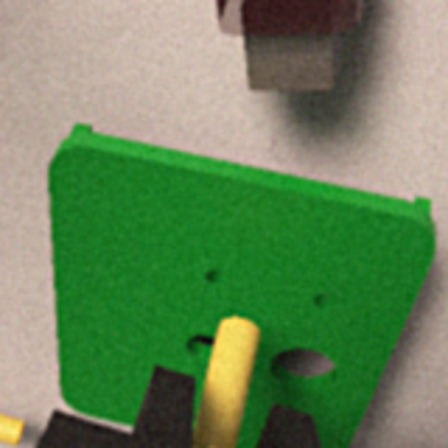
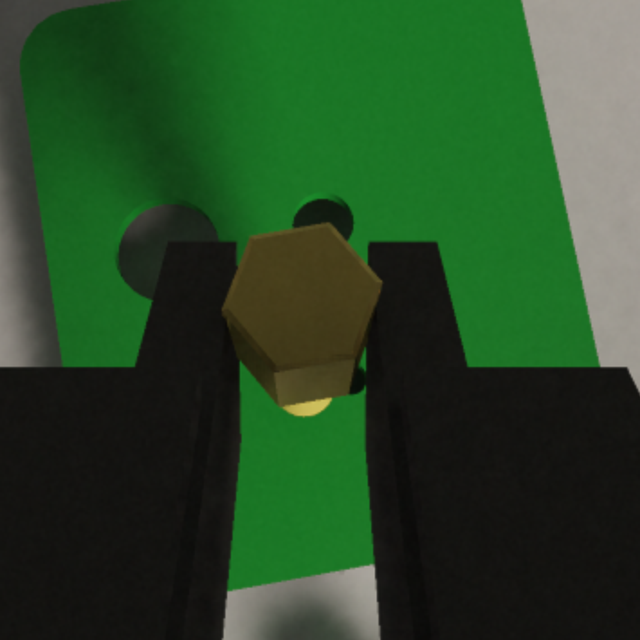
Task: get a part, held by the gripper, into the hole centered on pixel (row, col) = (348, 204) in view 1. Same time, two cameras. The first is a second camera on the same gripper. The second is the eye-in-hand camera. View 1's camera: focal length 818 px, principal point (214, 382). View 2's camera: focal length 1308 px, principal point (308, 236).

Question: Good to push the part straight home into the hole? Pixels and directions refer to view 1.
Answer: No. Tilt the part's back end 6° nearer to the camera, pivoting on its leading end. Move the part 5.6 mm to the left and 21.5 mm further from the camera. Then guide it straight in.
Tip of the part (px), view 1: (239, 331)
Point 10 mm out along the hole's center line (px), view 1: (195, 385)
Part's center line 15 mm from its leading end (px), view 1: (223, 401)
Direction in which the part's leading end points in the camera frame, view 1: [0.20, -0.82, 0.53]
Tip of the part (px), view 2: (304, 385)
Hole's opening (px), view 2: (323, 222)
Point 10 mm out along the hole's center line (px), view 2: (325, 208)
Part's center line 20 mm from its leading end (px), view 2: (303, 355)
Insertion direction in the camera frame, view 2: [-0.02, 0.17, 0.99]
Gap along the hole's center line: 12.3 mm
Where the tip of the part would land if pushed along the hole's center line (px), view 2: (302, 391)
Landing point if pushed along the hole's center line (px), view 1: (250, 283)

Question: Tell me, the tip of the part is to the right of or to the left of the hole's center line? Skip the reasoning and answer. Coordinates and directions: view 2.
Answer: Left

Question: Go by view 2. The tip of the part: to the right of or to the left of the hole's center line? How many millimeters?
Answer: 2.7 mm left
